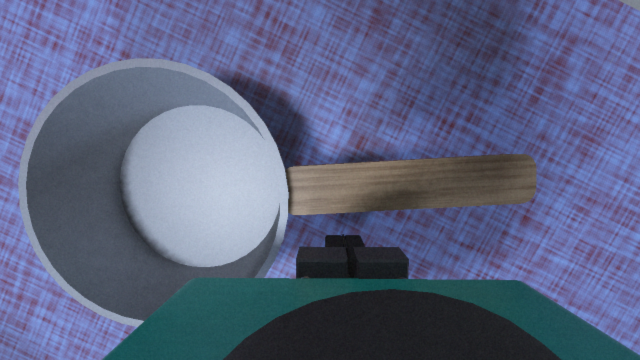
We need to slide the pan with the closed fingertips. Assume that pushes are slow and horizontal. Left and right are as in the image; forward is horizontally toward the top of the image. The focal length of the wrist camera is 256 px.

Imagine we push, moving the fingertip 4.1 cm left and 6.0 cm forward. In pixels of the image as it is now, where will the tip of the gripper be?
(271, 148)

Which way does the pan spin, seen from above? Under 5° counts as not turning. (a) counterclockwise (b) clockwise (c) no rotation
a
